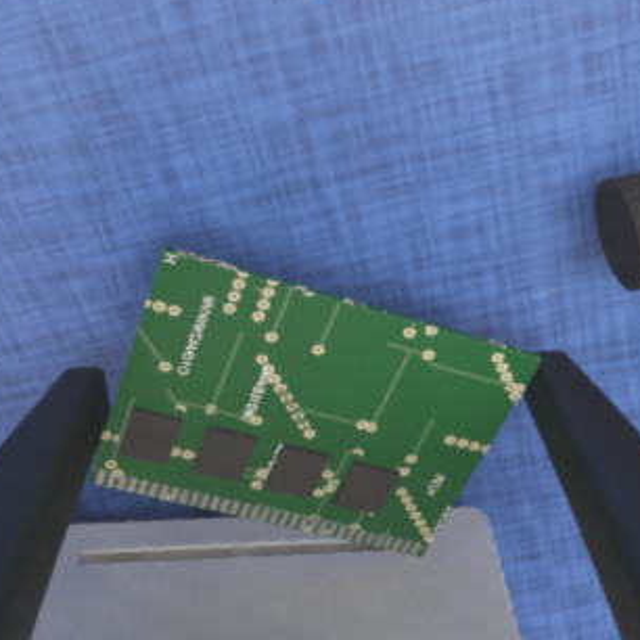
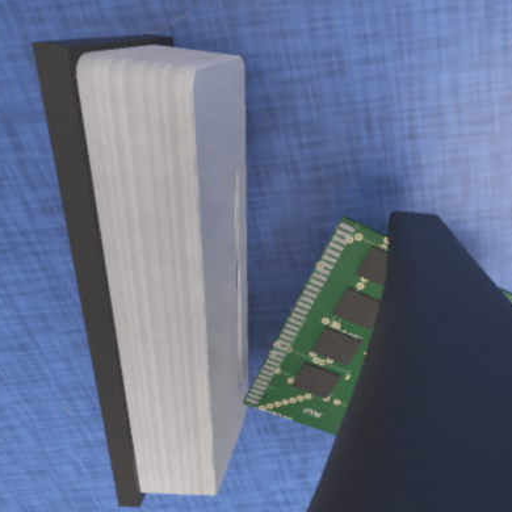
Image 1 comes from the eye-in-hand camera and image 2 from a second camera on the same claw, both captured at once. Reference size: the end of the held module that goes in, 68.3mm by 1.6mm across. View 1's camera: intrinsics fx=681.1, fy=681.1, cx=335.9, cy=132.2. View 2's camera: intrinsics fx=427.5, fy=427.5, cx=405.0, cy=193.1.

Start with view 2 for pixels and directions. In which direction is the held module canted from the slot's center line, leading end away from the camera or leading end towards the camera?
towards
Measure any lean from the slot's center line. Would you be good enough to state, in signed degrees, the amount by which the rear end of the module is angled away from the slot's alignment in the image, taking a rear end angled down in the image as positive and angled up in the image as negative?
+17°
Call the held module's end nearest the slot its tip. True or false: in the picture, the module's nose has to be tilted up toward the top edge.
False
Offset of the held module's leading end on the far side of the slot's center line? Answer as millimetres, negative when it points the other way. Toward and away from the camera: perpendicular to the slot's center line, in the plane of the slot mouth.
-0.8
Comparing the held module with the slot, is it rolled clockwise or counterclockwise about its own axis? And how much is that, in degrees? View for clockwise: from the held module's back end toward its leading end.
0°
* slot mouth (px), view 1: [246, 549]
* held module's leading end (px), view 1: [262, 518]
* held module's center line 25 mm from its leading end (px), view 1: [304, 427]
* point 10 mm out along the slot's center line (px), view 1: [243, 515]
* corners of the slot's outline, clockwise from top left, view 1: [86, 552], [405, 537], [406, 547], [83, 561]
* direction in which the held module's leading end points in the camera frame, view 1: [-0.35, 0.87, 0.35]
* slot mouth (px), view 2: [238, 290]
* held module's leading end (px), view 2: [288, 317]
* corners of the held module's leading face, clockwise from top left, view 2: [340, 218], [339, 221], [243, 400], [245, 396]
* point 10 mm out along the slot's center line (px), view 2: [275, 293]
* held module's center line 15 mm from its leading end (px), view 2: [338, 337]
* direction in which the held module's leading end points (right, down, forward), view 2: [-0.88, -0.43, -0.21]
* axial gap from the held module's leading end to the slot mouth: 14.3 mm
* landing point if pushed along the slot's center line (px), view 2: [233, 313]
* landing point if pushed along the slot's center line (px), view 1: [265, 568]
